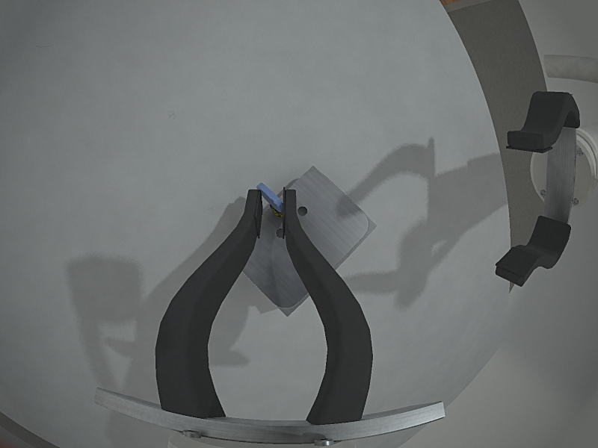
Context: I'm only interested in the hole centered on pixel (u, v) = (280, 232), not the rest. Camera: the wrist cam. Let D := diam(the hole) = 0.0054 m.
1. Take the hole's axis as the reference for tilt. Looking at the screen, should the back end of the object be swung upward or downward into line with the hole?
downward

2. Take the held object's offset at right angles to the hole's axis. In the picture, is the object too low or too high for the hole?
It's too high in the picture.

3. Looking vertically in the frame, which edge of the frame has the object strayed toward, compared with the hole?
The top edge

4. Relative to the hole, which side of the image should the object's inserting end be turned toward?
Left

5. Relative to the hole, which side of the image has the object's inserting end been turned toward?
Right
